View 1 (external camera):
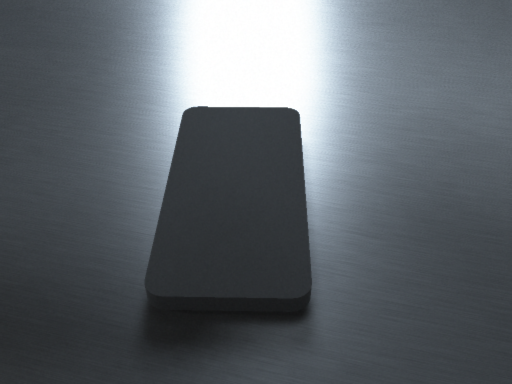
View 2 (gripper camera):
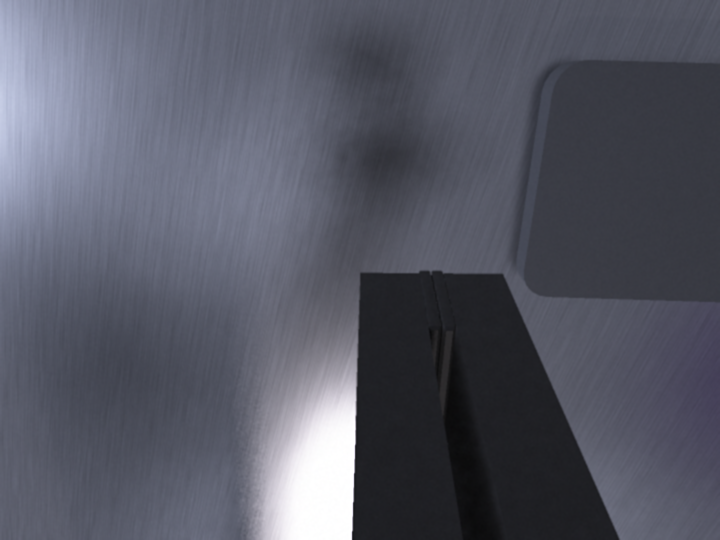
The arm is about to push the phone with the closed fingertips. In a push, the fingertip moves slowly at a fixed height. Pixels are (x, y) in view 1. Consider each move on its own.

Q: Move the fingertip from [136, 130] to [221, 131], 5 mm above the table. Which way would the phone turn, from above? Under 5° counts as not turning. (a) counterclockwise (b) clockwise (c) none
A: b

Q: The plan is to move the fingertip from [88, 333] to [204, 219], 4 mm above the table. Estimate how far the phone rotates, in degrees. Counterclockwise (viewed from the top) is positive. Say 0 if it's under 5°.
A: 16

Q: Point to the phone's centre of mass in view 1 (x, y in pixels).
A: [236, 189]

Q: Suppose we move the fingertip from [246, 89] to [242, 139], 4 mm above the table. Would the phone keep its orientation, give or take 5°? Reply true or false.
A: true

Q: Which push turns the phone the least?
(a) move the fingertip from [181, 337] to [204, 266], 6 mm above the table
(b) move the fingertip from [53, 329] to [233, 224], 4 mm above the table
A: (a)

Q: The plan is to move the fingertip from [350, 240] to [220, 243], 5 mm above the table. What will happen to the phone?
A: It slides, and turns clockwise by about 30° (seen from above).
